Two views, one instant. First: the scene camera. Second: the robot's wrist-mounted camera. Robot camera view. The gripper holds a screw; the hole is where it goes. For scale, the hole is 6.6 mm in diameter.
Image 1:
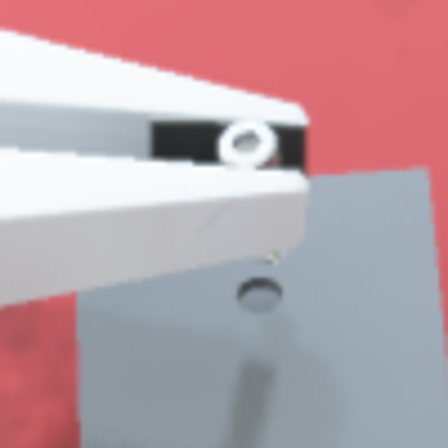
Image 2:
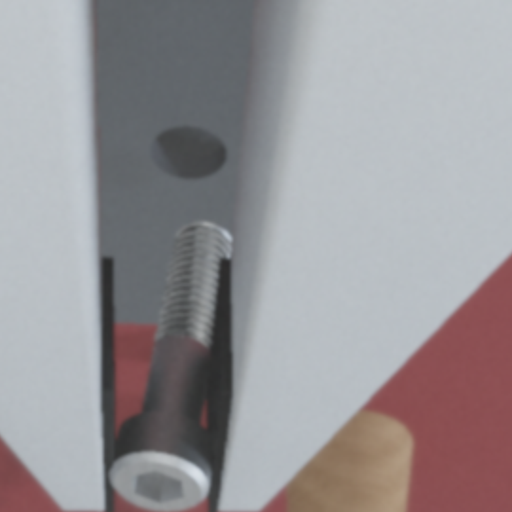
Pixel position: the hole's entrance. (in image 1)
[259, 295]

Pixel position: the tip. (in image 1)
[269, 249]

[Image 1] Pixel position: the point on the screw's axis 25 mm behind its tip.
[246, 143]

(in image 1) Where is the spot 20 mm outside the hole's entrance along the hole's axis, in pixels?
[252, 203]

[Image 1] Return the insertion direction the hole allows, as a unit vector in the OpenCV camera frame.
[0.06, 0.59, 0.81]

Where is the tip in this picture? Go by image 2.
[204, 240]

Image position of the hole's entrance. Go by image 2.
[188, 153]

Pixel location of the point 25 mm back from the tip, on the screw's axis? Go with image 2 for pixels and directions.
[158, 485]

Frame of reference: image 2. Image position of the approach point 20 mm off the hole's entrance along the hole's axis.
[171, 350]

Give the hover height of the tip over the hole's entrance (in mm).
7.6 mm

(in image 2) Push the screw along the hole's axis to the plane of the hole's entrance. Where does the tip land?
[210, 168]

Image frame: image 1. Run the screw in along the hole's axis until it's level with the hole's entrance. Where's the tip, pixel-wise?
[272, 284]

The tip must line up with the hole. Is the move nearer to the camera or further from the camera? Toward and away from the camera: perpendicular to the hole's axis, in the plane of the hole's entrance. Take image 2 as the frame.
nearer

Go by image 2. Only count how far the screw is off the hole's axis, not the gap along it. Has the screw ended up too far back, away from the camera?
Yes

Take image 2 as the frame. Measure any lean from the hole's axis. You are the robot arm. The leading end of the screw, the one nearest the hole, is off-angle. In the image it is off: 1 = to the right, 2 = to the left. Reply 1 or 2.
1

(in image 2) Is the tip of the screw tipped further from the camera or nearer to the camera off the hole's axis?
further

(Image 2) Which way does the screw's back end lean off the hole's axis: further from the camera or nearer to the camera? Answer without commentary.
nearer
